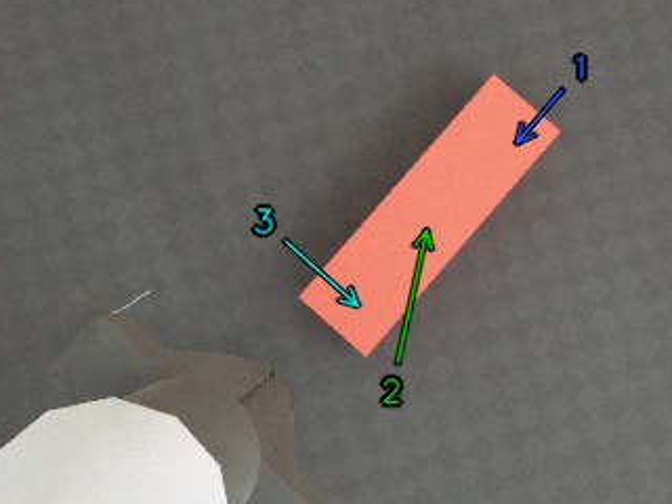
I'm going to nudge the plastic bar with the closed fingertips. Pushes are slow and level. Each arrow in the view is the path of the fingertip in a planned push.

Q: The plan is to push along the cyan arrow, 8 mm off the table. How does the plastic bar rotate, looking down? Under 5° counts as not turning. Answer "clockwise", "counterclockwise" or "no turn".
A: counterclockwise
